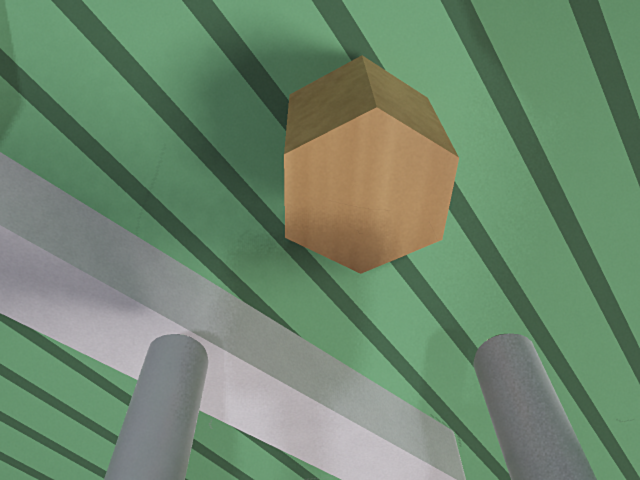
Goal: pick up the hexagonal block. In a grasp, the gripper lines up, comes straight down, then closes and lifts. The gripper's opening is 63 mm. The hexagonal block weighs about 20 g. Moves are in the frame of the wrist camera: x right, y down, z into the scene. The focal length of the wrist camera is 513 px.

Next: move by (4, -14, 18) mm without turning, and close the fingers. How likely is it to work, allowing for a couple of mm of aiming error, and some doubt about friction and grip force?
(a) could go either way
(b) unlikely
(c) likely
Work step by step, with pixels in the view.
Open fingertips: (237, 287) and (467, 287)
Their height above the table: 18 mm
Way in: clear.
Between the pads: nothing. They close 9 mm to the side of it.
Answer: b

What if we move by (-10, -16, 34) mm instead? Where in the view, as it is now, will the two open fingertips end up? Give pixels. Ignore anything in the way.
(201, 276) and (408, 277)

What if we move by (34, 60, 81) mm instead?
(338, 460) and (497, 459)

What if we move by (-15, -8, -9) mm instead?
(132, 324) and (419, 324)

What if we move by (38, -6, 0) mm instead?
(368, 327) and (630, 327)
